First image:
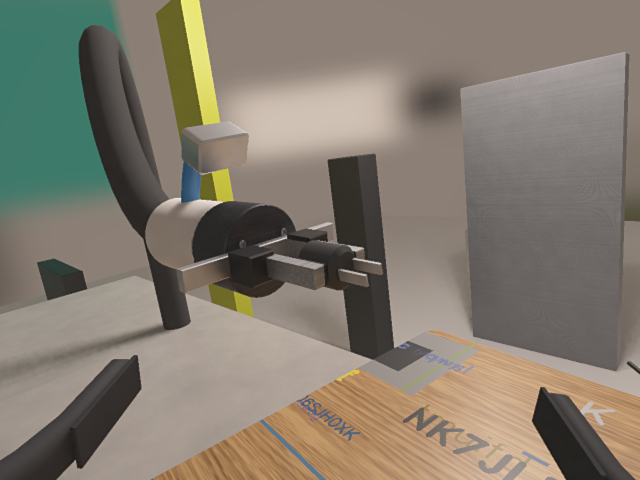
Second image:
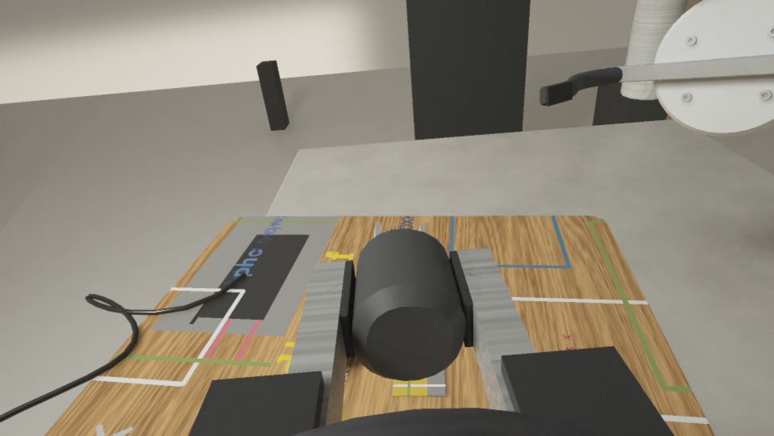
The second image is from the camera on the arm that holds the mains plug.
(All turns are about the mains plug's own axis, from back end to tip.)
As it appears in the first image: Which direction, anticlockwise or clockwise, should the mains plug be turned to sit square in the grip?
Clockwise
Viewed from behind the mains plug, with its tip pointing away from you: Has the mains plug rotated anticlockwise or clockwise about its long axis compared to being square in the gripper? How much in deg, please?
Clockwise, 11°
